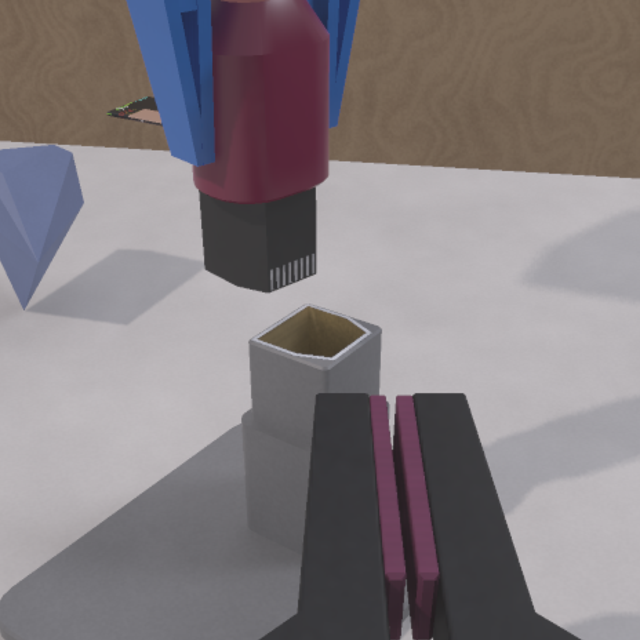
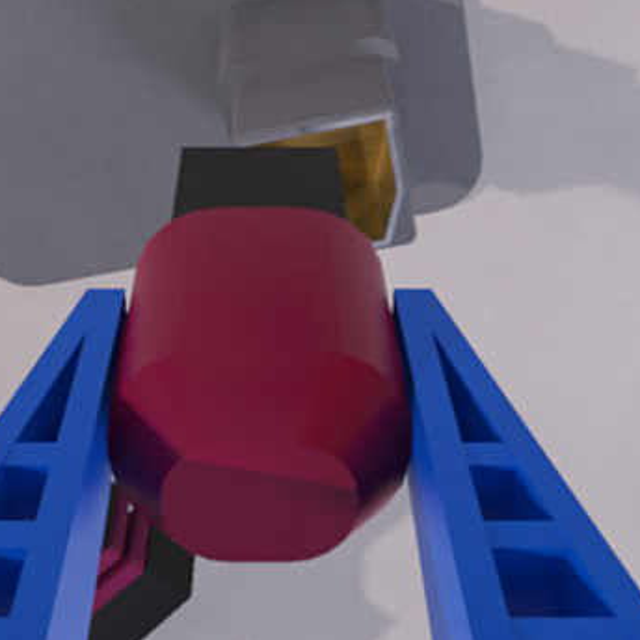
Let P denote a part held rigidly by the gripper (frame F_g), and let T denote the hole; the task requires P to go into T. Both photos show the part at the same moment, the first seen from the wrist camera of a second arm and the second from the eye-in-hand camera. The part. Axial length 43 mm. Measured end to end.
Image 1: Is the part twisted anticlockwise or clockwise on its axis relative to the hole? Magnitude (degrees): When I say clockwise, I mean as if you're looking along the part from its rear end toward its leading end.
clockwise, 12 degrees
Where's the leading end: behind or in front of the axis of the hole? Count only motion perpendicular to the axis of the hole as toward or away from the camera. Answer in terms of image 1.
in front
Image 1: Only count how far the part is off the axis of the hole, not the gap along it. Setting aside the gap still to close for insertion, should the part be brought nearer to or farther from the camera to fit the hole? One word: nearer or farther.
farther
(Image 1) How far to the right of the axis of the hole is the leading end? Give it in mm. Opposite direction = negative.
-8
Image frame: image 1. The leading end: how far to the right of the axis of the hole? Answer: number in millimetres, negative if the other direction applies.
-8
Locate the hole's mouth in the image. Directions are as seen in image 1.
(315, 333)
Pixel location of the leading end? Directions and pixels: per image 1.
(265, 270)
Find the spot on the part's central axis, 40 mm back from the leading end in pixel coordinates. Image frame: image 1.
(256, 13)
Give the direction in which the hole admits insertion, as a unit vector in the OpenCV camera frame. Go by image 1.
[0.01, 0.83, 0.56]
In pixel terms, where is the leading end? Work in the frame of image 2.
(259, 211)
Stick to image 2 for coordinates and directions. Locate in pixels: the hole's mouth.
(326, 192)
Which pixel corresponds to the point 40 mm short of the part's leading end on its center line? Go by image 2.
(259, 478)
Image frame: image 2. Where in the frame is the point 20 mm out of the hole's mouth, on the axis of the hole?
(337, 285)
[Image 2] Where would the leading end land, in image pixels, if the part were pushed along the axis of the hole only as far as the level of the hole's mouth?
(259, 156)
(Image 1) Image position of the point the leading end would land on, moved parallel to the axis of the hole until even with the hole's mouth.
(268, 338)
